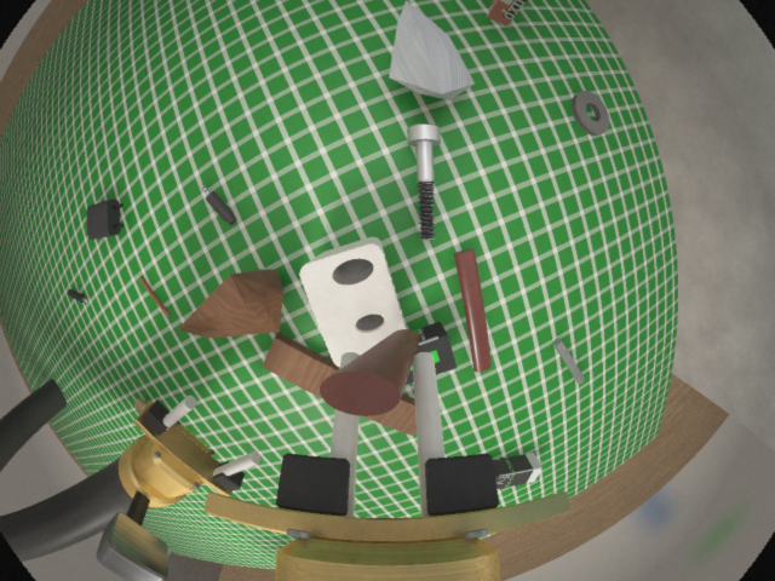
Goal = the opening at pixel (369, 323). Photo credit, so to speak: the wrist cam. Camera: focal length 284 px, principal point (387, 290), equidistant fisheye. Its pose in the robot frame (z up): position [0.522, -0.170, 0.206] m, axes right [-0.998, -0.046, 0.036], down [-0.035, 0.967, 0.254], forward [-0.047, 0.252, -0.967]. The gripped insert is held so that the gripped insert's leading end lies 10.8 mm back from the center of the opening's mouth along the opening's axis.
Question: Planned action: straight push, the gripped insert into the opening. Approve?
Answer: Not yet. Swing the gripped insert's rear end 9 degrees to the right and 19 degrees further from the camera, pivoting on its tip. Twist it 17 degrees anticlockwise, as seen from its rear end. Shift the gripped insert 19.0 mm to the left and 6.2 mm nearer to the camera. Then slide it straight in.

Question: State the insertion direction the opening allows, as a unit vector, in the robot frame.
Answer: [0.00, 0.00, -1.00]

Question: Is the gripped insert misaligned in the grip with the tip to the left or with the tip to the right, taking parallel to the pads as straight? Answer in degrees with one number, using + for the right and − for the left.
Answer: +9

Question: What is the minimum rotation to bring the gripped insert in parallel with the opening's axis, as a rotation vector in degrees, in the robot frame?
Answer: [-17, -12, 0]

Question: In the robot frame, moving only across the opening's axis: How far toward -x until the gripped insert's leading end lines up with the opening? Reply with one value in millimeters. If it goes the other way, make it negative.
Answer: -19.6

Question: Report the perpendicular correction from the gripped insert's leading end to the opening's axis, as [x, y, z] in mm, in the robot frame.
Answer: [19.6, -3.7, 0.0]

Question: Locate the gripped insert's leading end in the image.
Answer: (405, 337)

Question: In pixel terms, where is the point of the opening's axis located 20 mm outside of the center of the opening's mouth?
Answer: (369, 337)

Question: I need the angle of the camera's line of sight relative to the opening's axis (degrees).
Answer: 21 degrees

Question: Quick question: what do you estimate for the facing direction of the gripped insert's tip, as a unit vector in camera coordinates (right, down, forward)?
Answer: [0.15, 0.06, 0.99]

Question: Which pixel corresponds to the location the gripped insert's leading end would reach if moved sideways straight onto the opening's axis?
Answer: (369, 330)

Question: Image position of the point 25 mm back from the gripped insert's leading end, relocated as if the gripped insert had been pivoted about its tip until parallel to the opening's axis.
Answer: (410, 359)

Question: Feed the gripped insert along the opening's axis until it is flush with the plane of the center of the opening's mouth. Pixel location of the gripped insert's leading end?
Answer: (403, 330)
